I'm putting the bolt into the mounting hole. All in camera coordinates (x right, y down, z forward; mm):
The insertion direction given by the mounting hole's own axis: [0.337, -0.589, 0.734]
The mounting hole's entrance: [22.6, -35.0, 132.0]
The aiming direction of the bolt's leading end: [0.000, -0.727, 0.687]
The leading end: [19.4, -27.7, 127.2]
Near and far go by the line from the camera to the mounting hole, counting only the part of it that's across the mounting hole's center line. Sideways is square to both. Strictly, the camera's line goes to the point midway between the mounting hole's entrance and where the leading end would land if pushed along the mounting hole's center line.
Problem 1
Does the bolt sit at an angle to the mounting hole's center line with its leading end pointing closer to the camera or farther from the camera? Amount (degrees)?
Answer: 1° closer
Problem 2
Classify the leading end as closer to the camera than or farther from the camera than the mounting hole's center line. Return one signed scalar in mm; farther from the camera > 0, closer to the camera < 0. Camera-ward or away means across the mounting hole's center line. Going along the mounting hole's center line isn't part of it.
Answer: 2.5
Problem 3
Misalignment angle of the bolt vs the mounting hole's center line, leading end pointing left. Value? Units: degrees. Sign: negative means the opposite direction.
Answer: 21
